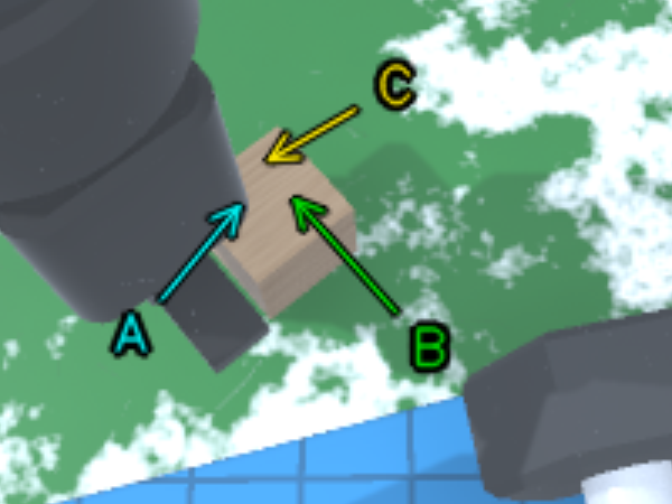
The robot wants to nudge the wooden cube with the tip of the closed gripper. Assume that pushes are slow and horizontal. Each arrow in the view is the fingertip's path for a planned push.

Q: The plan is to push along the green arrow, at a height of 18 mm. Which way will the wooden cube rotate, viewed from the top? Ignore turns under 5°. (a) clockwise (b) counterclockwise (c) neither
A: b
